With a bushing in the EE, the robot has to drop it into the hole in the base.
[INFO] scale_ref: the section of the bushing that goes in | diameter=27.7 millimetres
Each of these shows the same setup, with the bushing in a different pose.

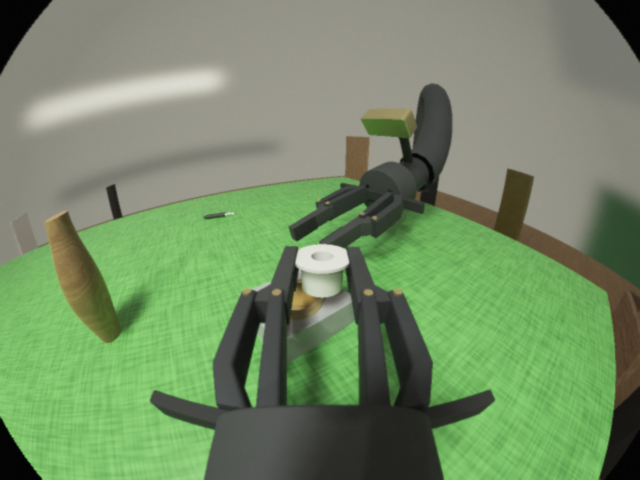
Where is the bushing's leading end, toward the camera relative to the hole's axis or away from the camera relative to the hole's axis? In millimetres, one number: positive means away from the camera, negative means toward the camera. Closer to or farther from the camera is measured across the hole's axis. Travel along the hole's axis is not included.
-2
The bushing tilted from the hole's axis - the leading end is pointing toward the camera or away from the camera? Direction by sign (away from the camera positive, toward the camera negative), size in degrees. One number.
-4
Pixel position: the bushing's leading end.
[322, 285]
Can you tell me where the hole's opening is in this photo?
[295, 295]
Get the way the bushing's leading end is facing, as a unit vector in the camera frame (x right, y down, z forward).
[0.00, 0.92, 0.40]
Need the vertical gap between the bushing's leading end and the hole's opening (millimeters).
10 mm

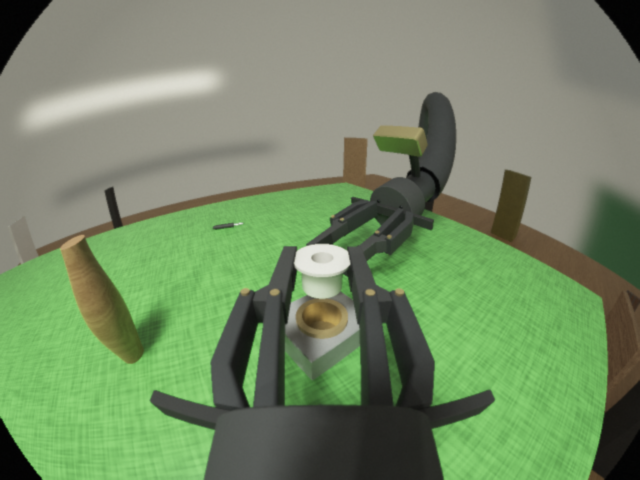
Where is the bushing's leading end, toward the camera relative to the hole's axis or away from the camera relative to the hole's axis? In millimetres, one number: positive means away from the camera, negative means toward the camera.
0
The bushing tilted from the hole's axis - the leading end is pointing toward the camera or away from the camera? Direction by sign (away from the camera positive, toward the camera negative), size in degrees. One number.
0
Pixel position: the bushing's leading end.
[322, 285]
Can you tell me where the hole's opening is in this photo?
[321, 315]
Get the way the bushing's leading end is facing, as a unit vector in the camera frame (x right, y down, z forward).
[-0.01, 0.89, 0.46]
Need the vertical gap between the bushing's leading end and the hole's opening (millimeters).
29 mm

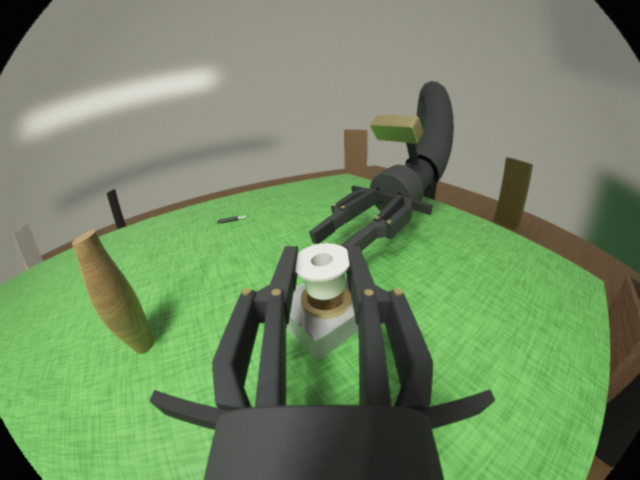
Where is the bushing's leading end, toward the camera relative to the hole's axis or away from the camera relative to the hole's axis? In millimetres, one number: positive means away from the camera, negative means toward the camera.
-12
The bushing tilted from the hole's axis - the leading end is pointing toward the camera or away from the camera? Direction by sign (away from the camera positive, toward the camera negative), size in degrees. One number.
4
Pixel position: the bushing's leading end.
[325, 285]
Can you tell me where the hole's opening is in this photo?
[325, 296]
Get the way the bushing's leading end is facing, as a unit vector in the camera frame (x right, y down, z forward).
[0.12, 0.83, 0.54]
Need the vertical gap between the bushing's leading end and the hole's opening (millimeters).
22 mm

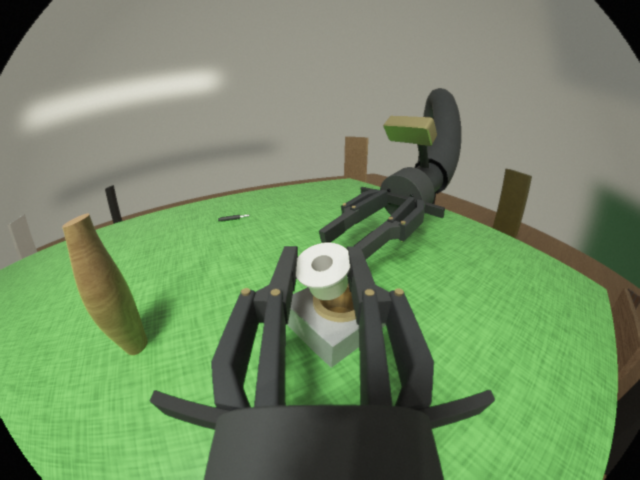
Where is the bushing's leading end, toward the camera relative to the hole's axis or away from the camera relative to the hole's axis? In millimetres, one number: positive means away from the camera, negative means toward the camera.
1
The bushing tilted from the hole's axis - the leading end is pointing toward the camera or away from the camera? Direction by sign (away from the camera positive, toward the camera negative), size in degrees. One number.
16
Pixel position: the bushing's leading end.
[328, 283]
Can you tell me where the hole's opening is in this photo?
[340, 298]
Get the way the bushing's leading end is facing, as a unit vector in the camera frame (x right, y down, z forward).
[0.21, 0.72, 0.66]
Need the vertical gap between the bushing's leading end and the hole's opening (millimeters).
12 mm

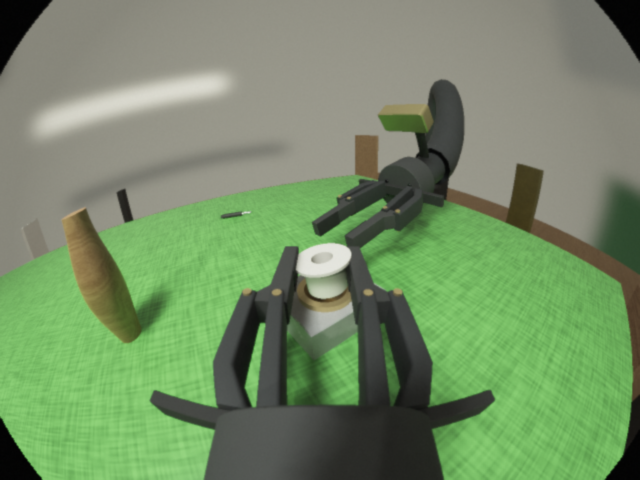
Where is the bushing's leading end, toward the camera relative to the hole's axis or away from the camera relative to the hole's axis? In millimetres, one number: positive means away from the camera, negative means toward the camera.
-2
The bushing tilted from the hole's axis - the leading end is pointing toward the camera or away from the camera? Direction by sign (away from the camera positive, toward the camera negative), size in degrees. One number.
0
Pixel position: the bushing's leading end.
[328, 285]
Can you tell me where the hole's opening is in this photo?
[325, 288]
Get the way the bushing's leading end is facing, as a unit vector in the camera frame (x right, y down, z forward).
[0.19, 0.87, 0.45]
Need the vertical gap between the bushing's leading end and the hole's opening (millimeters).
5 mm

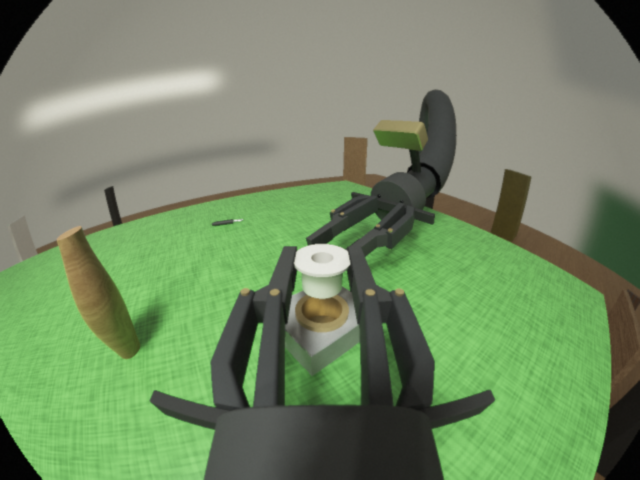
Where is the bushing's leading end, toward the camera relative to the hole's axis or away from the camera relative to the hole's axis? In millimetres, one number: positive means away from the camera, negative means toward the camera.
0
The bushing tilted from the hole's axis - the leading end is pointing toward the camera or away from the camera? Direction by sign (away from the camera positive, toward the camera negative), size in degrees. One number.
0
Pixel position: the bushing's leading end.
[322, 285]
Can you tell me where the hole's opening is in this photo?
[321, 308]
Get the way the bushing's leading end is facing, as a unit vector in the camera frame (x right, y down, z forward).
[-0.01, 0.89, 0.46]
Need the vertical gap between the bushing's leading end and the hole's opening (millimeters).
22 mm

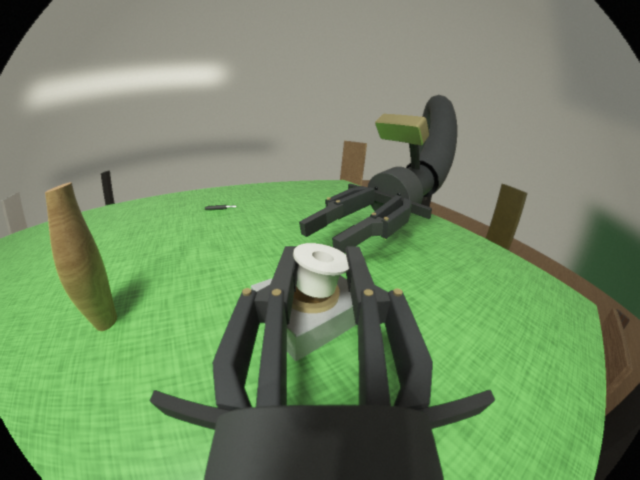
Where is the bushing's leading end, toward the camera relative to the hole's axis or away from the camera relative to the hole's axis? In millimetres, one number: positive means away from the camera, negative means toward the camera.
-1
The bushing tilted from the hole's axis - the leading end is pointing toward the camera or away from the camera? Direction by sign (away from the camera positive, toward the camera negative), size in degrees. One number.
-3
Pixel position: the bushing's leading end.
[315, 284]
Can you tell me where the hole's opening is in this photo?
[311, 289]
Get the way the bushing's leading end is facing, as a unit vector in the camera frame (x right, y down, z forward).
[-0.23, 0.89, 0.39]
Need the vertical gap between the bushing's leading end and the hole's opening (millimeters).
5 mm

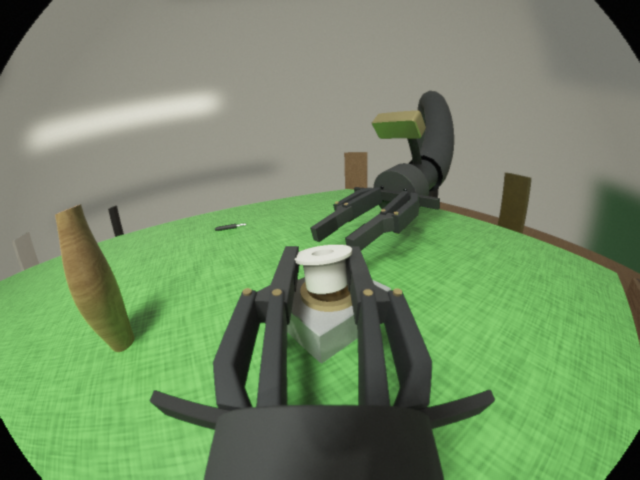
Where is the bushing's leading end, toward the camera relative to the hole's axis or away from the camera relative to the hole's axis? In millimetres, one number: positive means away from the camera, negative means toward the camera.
-2
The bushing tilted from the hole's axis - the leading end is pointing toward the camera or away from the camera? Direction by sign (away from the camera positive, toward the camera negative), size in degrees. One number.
-10
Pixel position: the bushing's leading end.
[327, 284]
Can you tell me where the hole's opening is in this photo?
[329, 288]
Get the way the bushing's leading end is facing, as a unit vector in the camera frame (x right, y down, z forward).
[0.14, 0.96, 0.22]
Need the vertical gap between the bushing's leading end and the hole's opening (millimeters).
5 mm
